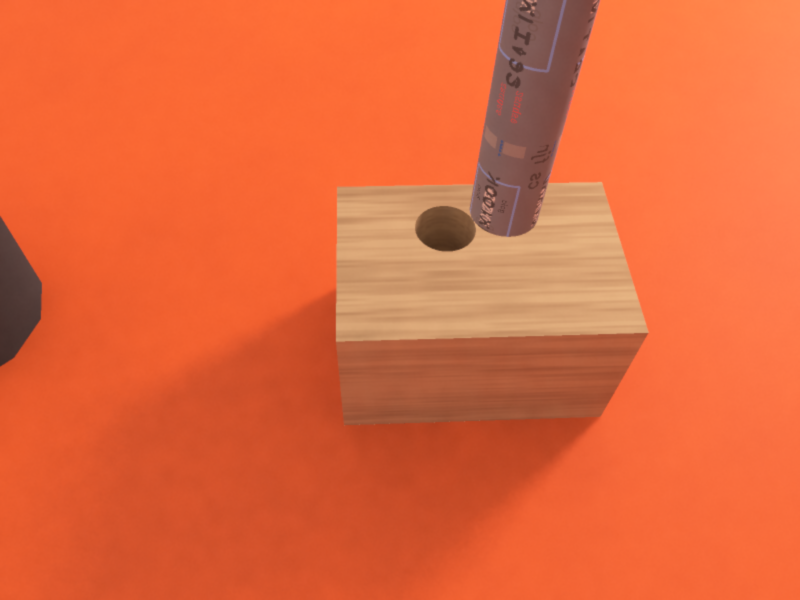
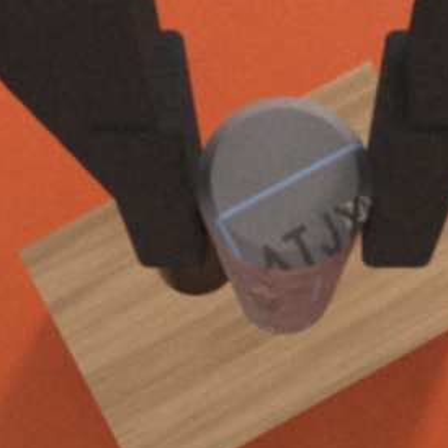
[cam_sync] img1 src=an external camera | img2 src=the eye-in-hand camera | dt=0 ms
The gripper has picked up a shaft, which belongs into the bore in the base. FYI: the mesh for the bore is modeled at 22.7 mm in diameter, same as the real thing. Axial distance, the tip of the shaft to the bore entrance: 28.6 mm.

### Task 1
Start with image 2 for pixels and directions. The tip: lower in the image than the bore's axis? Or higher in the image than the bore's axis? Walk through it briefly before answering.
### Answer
Tip at (284, 287), bore at (196, 251)
Gap along the axis ≈ 28.6 mm
Pushed straight in, it lands at (285, 295)
Its miss has a component of 44.1 px down in the image
Scale that way ≈ 3.88 px/mm
Offset = 44.1 / 3.88 = 11.4 mm
Answer: lower
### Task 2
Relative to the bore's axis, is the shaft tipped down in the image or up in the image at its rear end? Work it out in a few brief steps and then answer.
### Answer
Tip at (284, 287)
50 mm back along its center line: (284, 253)
If it were straight, that would be at (283, 264)
The difference has a component of 11.3 px up in the image
At about 5.55 px/mm, that's 11.3 / 5.55 = 2.0 mm
Its rear end leans asin(2.0 / 50) = 2° that way, so its tip points down in the image
Answer: up
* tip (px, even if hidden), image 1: (502, 216)
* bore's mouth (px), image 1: (445, 228)
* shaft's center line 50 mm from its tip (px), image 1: (533, 81)
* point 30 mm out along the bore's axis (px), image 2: (184, 236)
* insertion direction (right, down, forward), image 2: [0.00, 0.12, 0.99]
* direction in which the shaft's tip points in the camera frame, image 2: [0.00, 0.16, 0.99]
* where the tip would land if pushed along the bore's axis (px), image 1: (491, 271)
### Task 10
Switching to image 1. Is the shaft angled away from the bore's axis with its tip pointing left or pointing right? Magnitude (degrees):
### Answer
left, 1 deg
